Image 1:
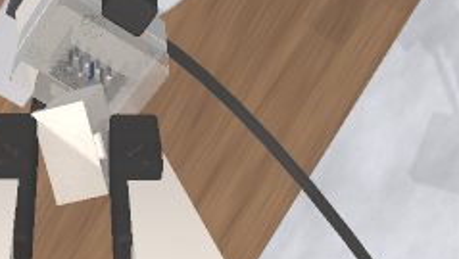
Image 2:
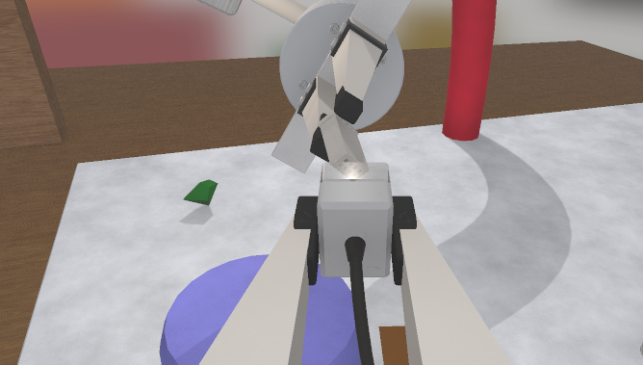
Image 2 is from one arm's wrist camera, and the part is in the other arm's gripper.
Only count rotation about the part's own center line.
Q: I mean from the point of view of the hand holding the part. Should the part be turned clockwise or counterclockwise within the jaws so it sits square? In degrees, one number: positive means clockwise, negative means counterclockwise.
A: +16
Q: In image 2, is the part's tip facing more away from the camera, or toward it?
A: Toward
